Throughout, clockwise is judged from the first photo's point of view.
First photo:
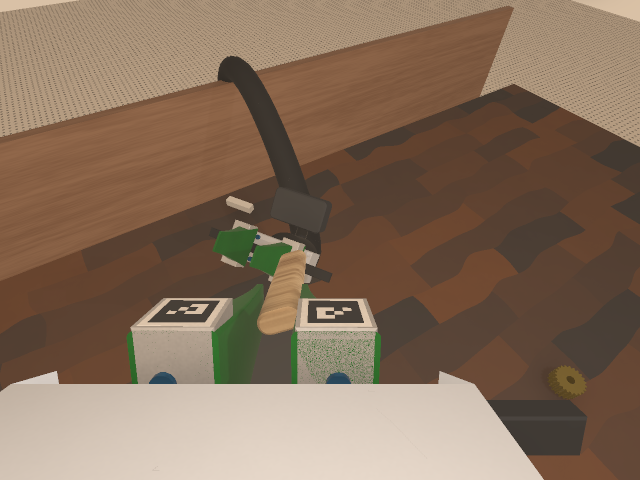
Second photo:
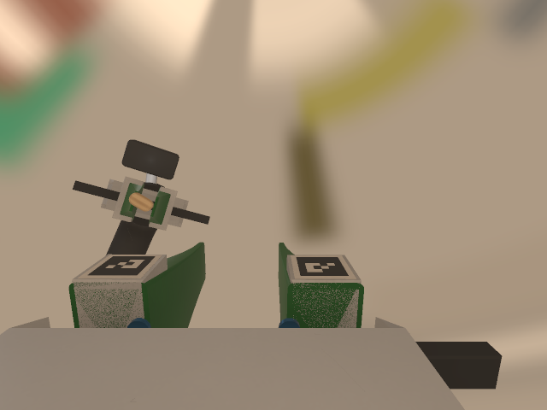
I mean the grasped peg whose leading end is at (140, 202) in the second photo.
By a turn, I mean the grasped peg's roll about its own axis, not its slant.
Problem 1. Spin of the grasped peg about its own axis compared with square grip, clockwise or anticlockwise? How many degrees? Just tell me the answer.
anticlockwise, 16.6 deg
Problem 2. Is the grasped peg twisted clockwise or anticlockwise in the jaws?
anticlockwise
